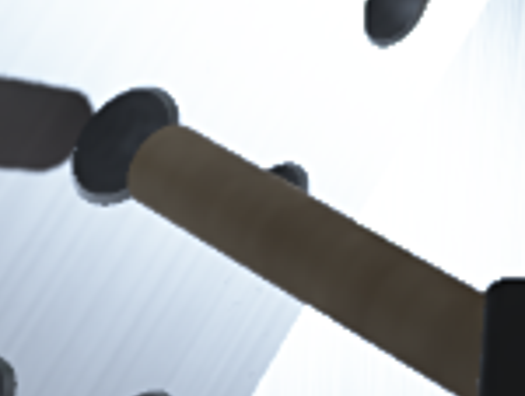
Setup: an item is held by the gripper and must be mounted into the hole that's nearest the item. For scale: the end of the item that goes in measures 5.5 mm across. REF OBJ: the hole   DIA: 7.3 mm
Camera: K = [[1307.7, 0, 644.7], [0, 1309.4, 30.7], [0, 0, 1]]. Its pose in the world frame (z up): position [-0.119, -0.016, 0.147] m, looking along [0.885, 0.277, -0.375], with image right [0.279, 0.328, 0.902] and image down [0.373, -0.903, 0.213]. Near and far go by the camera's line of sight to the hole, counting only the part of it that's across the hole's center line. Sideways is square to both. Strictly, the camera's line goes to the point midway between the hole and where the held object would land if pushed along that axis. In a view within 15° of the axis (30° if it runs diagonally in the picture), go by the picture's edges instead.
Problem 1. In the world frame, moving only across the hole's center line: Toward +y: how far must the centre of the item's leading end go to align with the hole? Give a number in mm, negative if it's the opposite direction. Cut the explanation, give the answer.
0

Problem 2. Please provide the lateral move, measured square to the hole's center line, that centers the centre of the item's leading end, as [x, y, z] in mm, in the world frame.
[0.7, -0.2, 0.0]

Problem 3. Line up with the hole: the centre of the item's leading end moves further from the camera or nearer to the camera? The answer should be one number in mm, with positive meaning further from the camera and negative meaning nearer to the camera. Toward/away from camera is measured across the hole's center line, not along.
1

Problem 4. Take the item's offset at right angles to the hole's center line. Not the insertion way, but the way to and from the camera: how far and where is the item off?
1 mm too close to the camera

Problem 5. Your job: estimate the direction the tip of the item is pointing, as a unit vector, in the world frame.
[0.00, 0.16, -0.99]

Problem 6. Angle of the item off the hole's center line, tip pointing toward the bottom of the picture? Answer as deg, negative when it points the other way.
0

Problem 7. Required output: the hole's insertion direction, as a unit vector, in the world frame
[0.00, 0.17, -0.99]

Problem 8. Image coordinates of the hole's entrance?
x=127, y=145

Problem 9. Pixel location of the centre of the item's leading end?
x=164, y=164

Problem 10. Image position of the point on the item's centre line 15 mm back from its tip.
x=343, y=269

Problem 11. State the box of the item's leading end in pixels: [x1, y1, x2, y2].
[127, 123, 199, 205]

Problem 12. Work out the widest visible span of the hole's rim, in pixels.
120

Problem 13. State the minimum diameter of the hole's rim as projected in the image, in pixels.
78

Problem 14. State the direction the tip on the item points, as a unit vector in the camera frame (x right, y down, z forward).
[-0.84, -0.36, 0.42]

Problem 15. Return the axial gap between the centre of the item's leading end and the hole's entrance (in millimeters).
4

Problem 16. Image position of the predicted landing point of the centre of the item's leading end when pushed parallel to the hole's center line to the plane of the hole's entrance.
x=122, y=139
